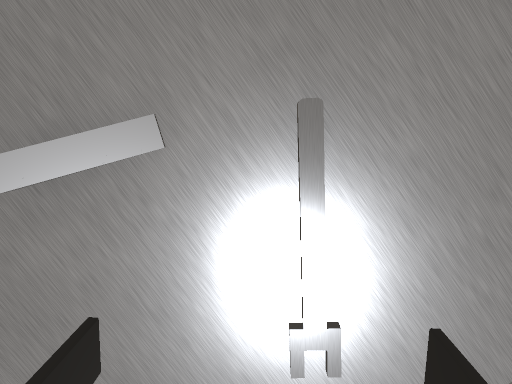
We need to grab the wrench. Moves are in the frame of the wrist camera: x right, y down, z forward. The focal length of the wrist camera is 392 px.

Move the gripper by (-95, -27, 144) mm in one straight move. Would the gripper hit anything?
No.
